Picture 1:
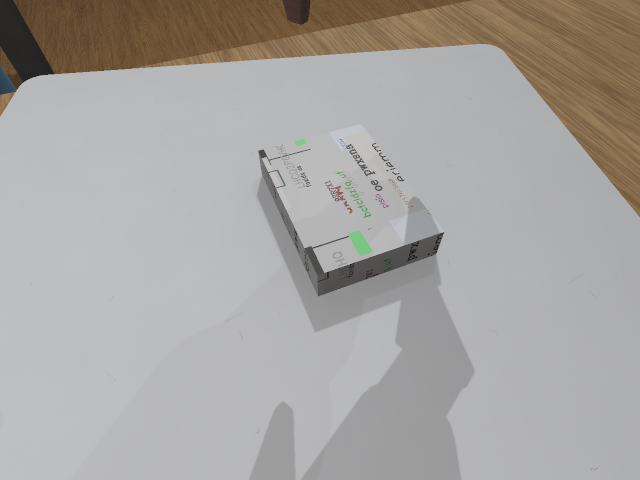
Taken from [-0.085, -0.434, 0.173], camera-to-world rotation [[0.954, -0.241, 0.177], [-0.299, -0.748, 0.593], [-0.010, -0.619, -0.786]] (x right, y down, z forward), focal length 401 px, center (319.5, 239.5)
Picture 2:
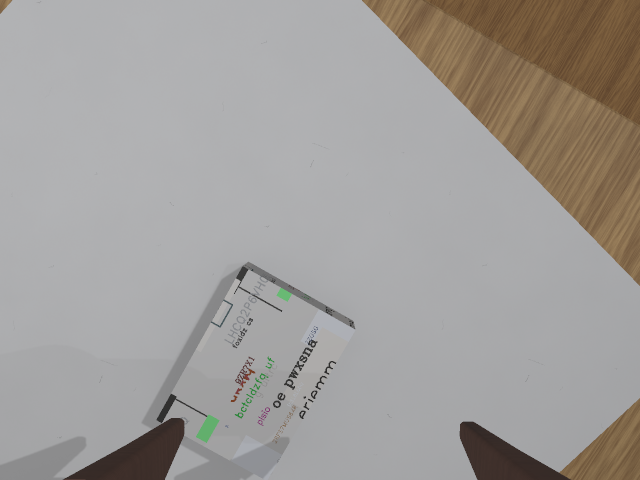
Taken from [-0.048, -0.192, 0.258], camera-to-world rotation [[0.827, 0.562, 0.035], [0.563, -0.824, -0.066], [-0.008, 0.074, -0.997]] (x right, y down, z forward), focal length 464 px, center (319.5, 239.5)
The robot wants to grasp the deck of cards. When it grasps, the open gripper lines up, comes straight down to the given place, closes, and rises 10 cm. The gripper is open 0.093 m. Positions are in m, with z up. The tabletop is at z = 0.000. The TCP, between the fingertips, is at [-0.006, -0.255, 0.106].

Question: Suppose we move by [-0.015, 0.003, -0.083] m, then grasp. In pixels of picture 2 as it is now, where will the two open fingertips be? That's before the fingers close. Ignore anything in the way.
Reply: [212, 329] and [392, 331]

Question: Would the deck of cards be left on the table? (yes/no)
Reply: yes

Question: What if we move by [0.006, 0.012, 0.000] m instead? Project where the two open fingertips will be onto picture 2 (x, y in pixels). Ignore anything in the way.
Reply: [217, 409] and [493, 412]

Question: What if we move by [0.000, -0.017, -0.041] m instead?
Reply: [190, 414] and [408, 416]

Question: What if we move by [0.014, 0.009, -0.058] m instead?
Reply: [258, 367] and [459, 369]

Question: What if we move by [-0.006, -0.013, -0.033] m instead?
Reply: [179, 407] and [406, 409]

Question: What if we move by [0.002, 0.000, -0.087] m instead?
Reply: [237, 350] and [414, 352]

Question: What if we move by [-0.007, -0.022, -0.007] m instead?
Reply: [141, 457] and [401, 460]

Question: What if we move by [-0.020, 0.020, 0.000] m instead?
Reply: [168, 346] and [447, 349]
